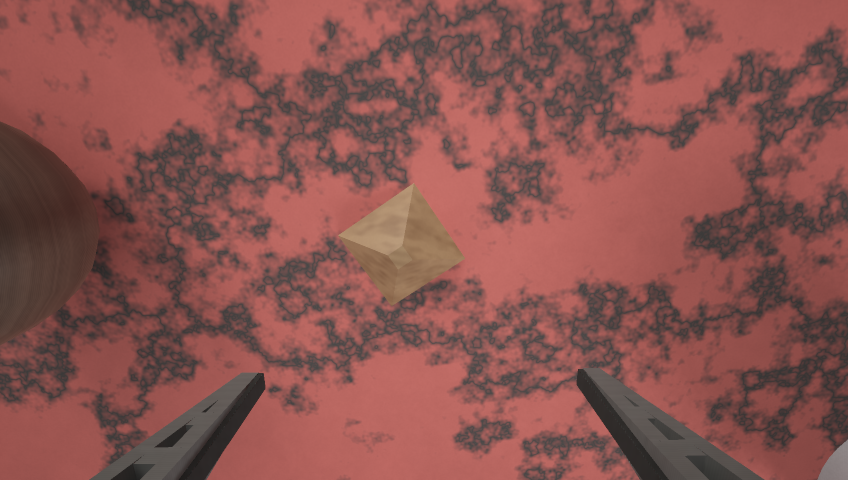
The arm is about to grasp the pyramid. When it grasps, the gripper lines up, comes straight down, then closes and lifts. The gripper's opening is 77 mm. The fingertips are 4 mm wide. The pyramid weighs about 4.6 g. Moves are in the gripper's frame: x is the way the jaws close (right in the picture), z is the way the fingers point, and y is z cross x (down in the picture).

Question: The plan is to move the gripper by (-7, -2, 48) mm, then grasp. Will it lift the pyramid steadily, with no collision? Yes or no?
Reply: No
